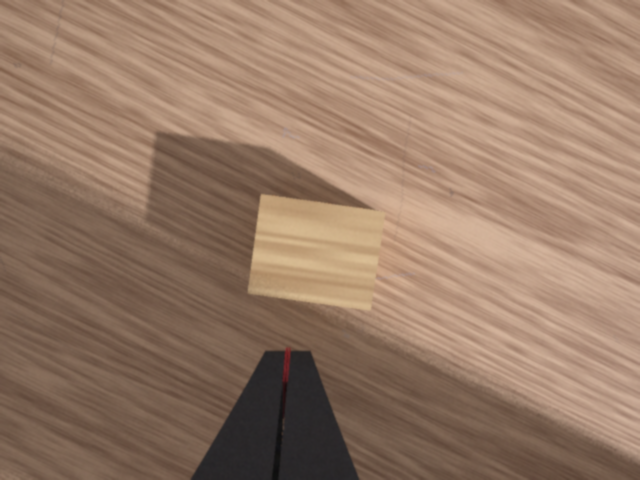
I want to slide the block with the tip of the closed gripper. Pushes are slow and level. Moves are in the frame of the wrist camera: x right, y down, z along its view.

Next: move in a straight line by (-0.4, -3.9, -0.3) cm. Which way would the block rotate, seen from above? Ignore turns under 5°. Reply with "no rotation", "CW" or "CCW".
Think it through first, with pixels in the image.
The push goes from (288, 364) to (277, 246).
In the image, it goes mostly up.
The center of mass is at (316, 248).
The push's line passes left of the center of mass.
Pushing up, left of the center of mass, turns it clockwise.
Answer: CW
